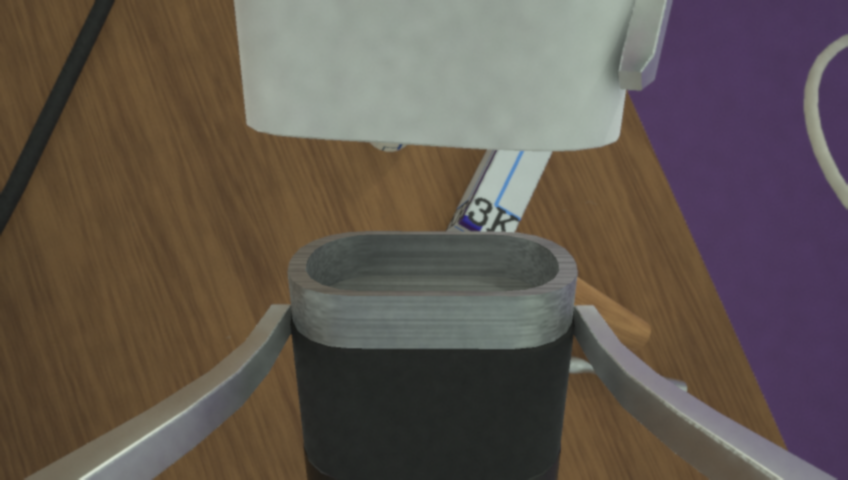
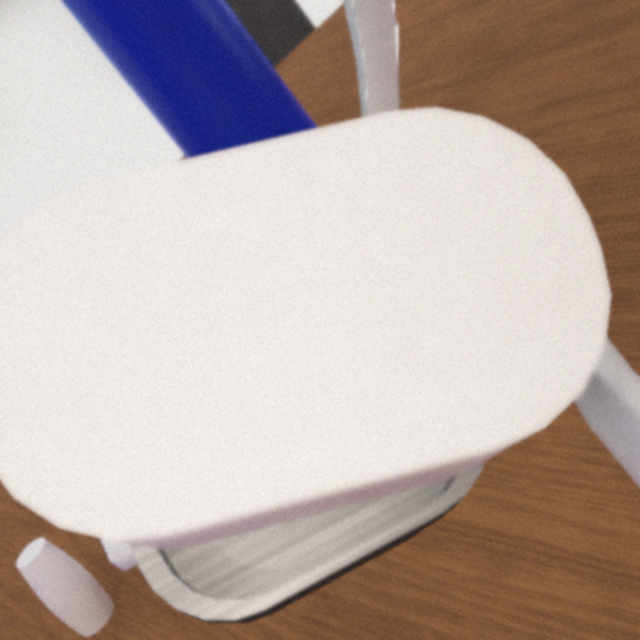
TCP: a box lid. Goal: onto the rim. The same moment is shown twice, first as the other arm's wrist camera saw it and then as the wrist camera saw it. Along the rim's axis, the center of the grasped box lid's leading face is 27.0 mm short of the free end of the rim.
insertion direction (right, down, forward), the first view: [0.00, 0.92, 0.39]
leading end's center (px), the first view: (428, 124)
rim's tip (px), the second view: (307, 464)
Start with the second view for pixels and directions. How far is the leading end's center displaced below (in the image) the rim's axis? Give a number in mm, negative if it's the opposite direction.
-7
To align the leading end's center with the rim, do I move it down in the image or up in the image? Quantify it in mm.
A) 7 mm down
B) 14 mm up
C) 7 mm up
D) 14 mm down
A
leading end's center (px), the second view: (287, 374)
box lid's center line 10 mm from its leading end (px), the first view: (429, 58)
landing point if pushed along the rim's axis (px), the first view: (428, 277)
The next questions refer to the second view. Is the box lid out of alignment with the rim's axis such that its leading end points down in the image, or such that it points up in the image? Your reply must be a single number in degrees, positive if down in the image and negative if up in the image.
-2.1
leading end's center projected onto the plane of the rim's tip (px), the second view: (287, 416)
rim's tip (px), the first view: (432, 259)
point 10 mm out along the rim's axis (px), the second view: (308, 454)
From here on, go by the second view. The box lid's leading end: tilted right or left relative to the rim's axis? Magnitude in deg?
0.0°
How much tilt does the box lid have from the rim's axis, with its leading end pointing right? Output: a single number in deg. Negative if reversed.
0.0
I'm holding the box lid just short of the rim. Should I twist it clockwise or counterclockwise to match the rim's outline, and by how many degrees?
Counterclockwise, 12.7 degrees.
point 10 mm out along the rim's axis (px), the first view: (432, 209)
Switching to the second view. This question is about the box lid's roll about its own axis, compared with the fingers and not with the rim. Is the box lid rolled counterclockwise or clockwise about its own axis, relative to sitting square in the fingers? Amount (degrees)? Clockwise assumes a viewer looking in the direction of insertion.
13.8° counterclockwise
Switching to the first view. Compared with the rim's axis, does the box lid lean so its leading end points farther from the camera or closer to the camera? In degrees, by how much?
1.8° closer
